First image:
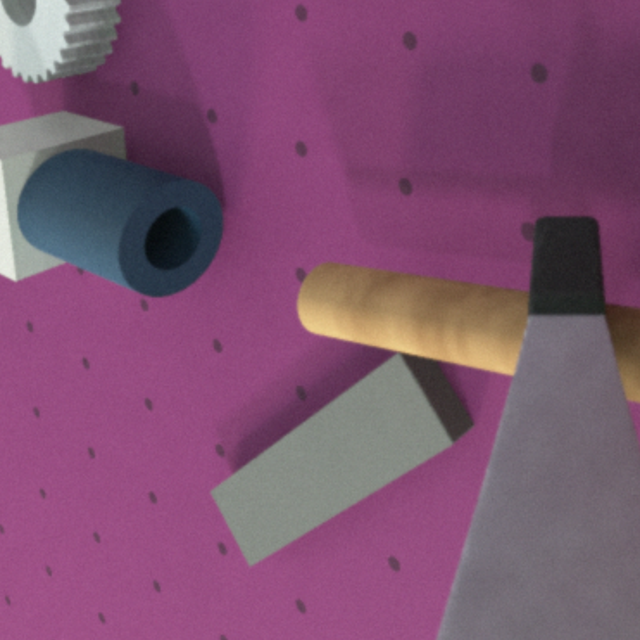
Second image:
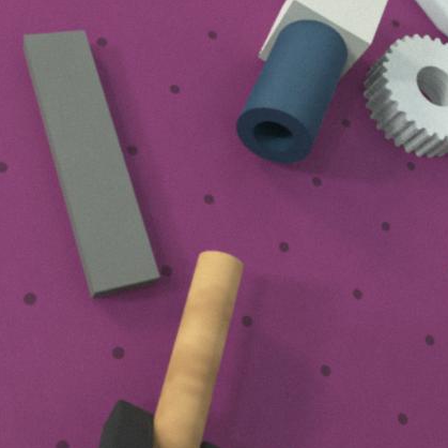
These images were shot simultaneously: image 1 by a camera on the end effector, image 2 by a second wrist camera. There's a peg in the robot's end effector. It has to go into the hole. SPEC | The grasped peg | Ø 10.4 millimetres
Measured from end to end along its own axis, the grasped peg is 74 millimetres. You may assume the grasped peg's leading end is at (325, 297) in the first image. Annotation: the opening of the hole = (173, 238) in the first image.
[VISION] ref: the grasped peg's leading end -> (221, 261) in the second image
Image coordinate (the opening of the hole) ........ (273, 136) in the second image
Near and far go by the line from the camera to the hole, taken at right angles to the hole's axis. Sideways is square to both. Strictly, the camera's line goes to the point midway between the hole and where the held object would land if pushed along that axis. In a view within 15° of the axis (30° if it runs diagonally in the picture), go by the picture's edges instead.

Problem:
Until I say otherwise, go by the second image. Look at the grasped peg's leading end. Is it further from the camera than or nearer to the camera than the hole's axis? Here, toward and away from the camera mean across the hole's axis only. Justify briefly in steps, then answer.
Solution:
The second image: tip at (221, 261), hole at (273, 136)
The first image: tip at (325, 297), hole at (173, 238)
Let g be the gap along the axis, d the offset away from the second image's camera, and s the offset to the right in the second image
s ≈ 0.5 mm
In the second image it looks 29.7 mm out along the axis: 0.79 g + 0.62 d = 29.7
In the first image it looks 0.5 mm across the axis (down is positive): -0.73 d - 0.68 s = 0.5
Solving: g = 38.5 mm, d = -1.2 mm
Answer: Nearer
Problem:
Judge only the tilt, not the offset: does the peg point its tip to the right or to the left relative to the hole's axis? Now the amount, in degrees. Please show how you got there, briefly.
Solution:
Tip at (221, 261)
30 mm back along its center line: (187, 390)
If it were straight, that would be at (168, 382)
The difference has a component of 20.8 px to the right
At about 4.83 px/mm, that's 20.8 / 4.83 = 4.3 mm
Its back end leans asin(4.3 / 30) = 8° that way, so its tip points to the left
Answer: 8° left
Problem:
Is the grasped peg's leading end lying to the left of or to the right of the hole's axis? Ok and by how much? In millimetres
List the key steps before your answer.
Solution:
Tip at (221, 261), hole at (273, 136)
Gap along the axis ≈ 38.8 mm
Pushed straight in, it lands at (276, 134)
Its miss has a component of 2.0 px to the right
Scale that way ≈ 3.93 px/mm
Offset = 2.0 / 3.93 = 0.5 mm
Answer: 0.5 mm right
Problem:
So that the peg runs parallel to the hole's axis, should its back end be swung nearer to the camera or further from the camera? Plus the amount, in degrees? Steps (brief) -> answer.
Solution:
If it were straight, the peg would be seen about 65° from end-on
It's seen about 67° from end-on
Its back end leans 67 - 65 = 2° further from the camera, so its tip points nearer to the camera
Answer: 2° nearer
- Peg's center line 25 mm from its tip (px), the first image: (452, 320)
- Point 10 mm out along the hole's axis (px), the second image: (260, 166)
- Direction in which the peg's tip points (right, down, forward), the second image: [0.26, -0.89, 0.37]
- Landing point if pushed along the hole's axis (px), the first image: (167, 239)
